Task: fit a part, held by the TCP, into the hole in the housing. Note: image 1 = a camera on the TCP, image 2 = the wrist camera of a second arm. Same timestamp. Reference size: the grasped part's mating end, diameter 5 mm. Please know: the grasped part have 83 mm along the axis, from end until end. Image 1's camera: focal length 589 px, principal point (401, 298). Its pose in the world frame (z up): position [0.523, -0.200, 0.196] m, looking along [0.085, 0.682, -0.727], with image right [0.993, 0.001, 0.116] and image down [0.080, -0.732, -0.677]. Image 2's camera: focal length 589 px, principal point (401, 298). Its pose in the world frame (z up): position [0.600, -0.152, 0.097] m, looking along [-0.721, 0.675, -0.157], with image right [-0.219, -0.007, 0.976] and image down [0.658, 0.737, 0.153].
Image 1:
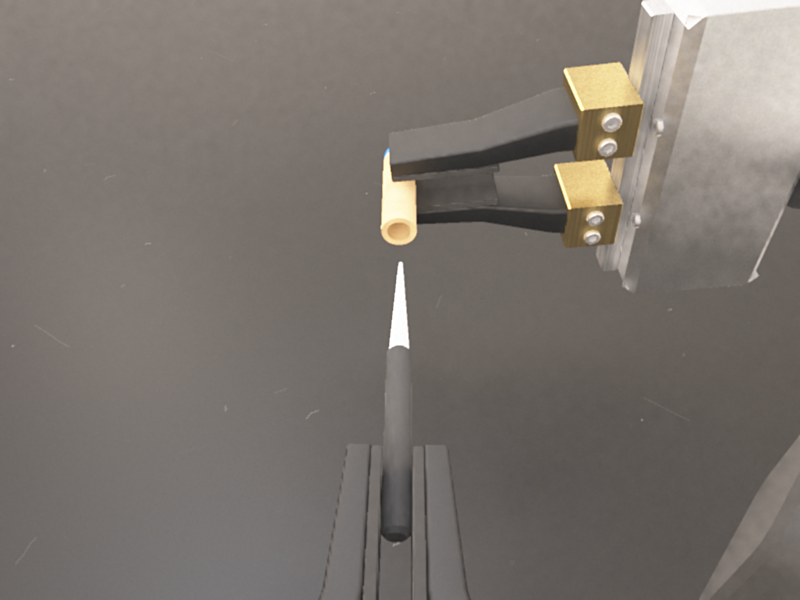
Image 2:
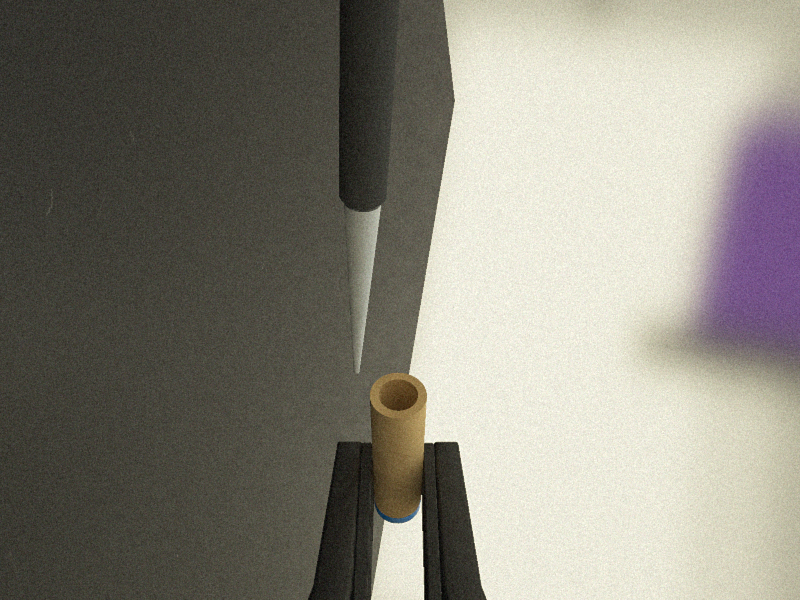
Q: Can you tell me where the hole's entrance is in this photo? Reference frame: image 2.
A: (398, 394)
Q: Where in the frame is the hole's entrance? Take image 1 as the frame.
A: (398, 231)
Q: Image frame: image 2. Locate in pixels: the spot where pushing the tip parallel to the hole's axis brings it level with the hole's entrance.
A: (357, 393)
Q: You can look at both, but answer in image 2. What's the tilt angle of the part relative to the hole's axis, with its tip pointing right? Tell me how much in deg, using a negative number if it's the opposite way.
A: -3.8
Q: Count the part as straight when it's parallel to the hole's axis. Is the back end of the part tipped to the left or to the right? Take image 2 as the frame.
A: right
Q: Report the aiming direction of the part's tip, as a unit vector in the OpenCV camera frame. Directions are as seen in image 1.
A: [0.01, -0.68, 0.73]
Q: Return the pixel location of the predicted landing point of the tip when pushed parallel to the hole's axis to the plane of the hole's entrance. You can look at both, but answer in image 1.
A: (400, 249)
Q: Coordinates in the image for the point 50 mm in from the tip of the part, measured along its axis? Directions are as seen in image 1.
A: (398, 399)
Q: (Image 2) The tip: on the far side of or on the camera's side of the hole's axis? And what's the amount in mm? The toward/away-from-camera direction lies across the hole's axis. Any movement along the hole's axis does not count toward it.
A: Far side, 0.6 mm
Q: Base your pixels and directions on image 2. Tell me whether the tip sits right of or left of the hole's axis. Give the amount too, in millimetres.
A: Left, 7.3 mm
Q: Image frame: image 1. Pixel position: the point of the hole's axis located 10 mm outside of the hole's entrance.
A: (398, 254)
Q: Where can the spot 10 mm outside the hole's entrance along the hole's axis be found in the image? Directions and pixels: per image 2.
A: (398, 357)
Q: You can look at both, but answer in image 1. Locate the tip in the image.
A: (400, 263)
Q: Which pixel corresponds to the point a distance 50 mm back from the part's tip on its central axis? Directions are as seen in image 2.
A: (366, 90)
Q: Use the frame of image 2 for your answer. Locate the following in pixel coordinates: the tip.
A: (356, 371)
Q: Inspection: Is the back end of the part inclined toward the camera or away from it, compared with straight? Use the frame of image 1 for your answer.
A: The back end is inclined 3.8° toward the camera.
